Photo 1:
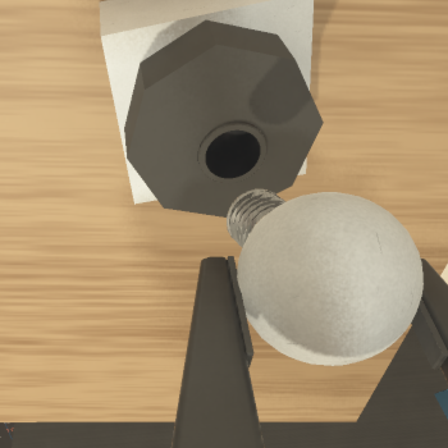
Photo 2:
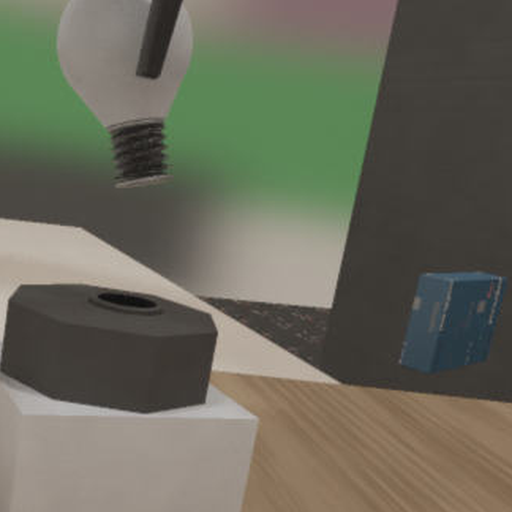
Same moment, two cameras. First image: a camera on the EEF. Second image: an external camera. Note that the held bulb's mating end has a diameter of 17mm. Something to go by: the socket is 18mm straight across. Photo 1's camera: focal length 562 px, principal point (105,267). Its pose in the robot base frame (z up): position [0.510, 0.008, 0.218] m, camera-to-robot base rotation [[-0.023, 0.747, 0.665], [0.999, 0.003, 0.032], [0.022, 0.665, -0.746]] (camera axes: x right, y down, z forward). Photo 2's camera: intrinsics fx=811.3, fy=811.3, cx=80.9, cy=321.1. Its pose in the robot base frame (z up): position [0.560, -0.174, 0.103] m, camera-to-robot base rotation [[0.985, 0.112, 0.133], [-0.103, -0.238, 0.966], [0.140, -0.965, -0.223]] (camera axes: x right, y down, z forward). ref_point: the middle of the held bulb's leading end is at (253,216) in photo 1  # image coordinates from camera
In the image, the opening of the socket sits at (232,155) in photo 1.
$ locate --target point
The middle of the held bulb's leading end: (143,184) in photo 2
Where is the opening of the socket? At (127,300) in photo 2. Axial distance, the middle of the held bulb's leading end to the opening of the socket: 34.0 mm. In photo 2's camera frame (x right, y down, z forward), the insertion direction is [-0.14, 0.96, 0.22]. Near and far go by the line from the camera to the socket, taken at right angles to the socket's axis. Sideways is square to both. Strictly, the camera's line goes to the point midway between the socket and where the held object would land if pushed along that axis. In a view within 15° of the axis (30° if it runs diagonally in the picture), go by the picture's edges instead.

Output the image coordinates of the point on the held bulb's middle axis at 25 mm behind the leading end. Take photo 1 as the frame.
(295,252)
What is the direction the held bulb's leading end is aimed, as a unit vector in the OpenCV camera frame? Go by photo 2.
[0.15, 0.98, 0.11]
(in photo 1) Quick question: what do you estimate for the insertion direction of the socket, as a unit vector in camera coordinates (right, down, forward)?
[-0.02, -0.67, 0.75]
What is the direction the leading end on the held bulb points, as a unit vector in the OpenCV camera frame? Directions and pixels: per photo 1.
[-0.17, -0.43, 0.89]
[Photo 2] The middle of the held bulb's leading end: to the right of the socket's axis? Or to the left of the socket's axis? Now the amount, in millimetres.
0.4 mm left
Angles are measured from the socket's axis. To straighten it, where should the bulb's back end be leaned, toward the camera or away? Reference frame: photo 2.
It should be leaned toward the camera.
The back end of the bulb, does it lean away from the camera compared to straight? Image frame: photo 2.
Yes
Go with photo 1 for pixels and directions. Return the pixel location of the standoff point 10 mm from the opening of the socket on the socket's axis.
(238,171)
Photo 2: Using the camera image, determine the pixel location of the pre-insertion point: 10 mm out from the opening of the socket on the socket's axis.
(132,267)
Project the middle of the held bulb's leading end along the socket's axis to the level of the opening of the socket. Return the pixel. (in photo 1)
(230,153)
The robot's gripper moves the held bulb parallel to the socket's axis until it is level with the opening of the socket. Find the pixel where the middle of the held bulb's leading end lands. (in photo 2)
(125,300)
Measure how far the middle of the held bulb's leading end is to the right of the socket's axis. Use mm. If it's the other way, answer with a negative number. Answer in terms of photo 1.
-0.4
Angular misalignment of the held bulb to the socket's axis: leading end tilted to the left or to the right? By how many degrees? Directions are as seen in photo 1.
14° left
